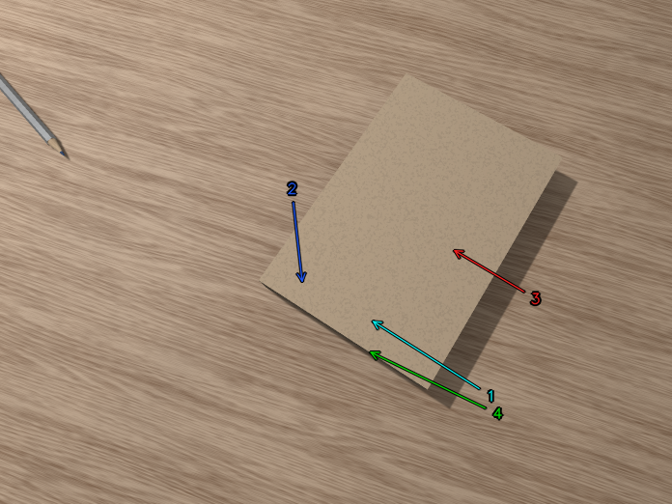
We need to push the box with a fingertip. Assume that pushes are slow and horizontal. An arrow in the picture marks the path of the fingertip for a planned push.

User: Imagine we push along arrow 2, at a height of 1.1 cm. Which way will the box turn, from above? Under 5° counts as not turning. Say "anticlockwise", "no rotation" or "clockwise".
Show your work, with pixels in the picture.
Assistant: The push goes from [293, 202] to [302, 281].
In the picture, it goes mostly down.
The center of mass is at [414, 222].
The push's line passes left of the center of mass.
Pushing down, left of the center of mass, turns it counterclockwise.
Answer: anticlockwise
